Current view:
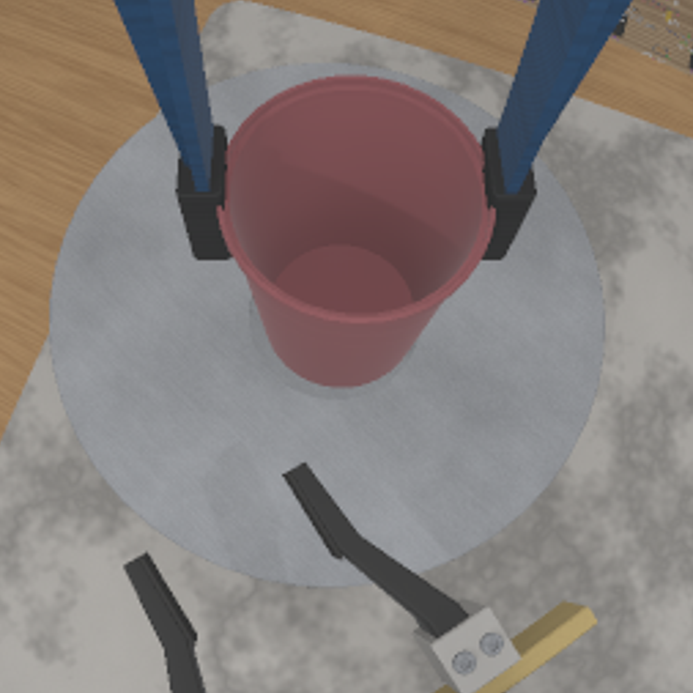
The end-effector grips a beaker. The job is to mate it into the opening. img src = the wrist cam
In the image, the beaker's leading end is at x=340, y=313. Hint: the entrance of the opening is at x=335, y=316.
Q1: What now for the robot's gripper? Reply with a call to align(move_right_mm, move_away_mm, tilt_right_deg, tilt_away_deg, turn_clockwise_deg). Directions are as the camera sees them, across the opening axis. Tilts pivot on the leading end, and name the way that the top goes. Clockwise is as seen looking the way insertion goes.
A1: align(-1.6, 8.2, 0, 0, 0)

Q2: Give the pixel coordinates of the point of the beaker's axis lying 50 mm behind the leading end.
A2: x=351, y=237

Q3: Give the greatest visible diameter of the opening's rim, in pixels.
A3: 171 px

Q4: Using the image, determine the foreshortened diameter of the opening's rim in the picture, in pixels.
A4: 160 px

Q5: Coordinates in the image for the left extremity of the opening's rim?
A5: x=250, y=305

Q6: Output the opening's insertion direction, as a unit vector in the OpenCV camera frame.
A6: [0.00, 0.40, 0.92]

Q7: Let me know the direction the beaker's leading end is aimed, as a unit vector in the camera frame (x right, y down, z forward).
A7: [0.00, 0.40, 0.92]

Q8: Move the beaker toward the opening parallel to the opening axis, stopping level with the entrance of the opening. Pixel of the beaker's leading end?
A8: x=337, y=341
